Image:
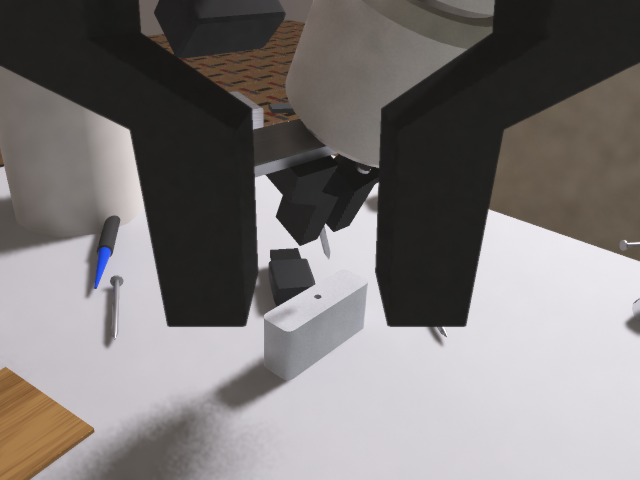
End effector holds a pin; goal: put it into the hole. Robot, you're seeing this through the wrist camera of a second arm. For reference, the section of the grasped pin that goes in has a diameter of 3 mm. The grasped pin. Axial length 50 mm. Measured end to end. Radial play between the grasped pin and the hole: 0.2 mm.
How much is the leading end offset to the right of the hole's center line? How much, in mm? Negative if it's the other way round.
4

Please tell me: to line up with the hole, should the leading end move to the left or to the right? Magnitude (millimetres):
4 mm left

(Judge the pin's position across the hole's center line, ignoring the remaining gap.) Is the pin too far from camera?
Yes

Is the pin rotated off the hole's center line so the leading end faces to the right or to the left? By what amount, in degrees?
12 degrees right

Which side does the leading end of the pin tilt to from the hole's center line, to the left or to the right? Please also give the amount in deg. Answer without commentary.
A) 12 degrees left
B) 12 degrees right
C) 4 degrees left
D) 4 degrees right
B

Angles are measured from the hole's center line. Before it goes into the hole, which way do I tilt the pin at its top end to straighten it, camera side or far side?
Far side

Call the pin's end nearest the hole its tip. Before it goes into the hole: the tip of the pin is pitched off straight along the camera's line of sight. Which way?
Away from the lens
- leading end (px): [329, 259]
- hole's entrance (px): [317, 296]
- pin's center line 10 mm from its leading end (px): [324, 242]
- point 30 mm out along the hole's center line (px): [320, 236]
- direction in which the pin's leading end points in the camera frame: [0.19, 0.75, 0.64]
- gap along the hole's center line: 17 mm
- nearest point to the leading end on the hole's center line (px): [319, 263]
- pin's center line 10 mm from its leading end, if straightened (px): [330, 239]
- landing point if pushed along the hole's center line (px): [327, 292]
